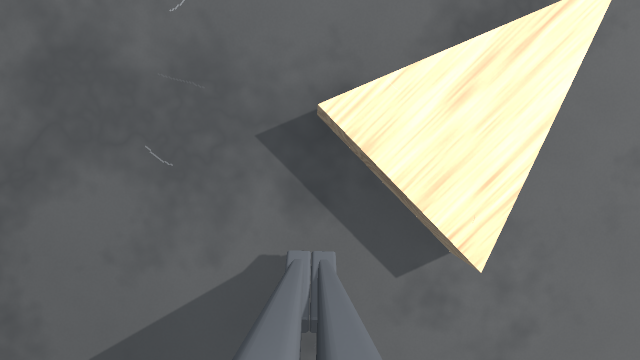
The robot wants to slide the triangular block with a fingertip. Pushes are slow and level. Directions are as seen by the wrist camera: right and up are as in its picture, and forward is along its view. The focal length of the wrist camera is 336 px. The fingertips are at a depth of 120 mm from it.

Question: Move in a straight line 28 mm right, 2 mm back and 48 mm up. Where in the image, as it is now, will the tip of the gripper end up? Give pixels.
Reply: (391, 120)

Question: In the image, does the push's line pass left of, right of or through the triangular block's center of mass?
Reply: Left of it

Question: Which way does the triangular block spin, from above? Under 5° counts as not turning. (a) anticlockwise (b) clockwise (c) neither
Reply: b

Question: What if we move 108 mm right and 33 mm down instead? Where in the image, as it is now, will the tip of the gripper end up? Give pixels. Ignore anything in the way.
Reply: (615, 351)

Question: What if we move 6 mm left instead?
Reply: (295, 257)

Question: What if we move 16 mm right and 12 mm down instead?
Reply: (356, 290)

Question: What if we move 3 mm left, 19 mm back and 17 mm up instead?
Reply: (300, 216)

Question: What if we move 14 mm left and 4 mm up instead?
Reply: (270, 245)
